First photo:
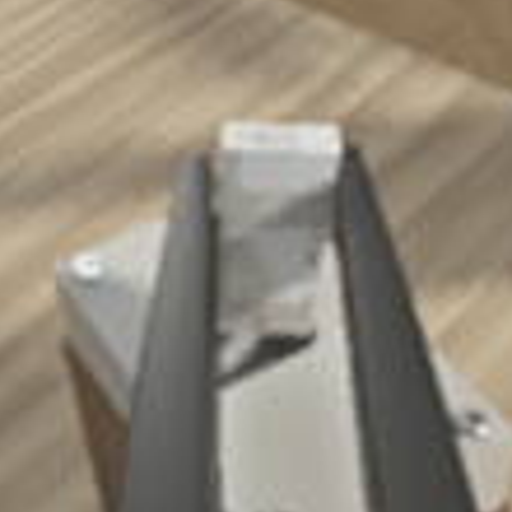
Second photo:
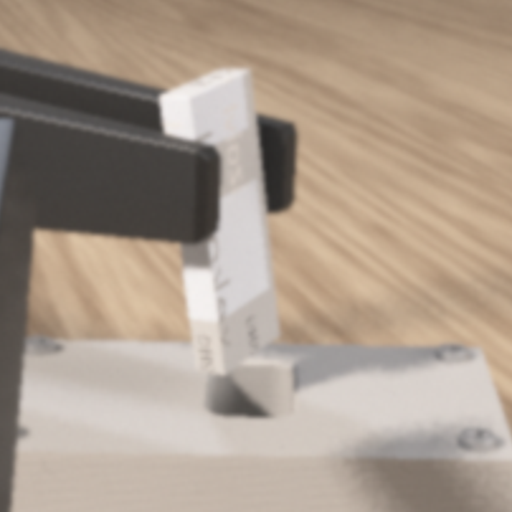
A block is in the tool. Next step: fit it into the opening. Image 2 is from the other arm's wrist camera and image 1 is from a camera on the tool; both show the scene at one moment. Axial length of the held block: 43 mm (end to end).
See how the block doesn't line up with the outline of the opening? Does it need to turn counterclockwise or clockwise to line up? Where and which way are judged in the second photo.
counterclockwise

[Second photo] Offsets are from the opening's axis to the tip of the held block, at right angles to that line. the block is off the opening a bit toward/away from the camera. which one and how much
toward, 2.2 mm

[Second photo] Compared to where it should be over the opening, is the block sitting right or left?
left

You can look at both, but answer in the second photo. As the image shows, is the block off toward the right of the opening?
No

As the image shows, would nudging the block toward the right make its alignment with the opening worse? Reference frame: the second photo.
No

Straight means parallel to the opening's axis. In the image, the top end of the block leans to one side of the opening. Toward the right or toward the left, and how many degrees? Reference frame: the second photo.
Toward the left, 7°

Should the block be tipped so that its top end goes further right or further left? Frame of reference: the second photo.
right

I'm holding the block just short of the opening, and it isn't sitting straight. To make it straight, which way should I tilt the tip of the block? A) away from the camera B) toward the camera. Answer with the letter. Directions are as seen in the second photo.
B
